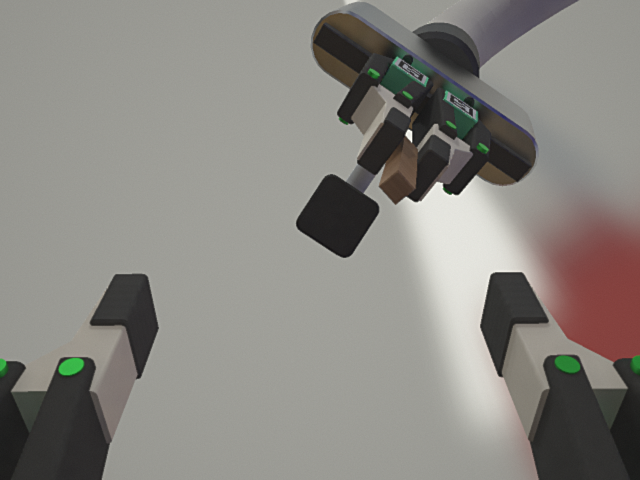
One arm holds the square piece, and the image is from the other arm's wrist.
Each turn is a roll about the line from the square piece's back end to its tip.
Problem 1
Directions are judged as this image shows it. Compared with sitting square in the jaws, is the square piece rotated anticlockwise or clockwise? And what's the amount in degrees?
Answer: Clockwise, 14°
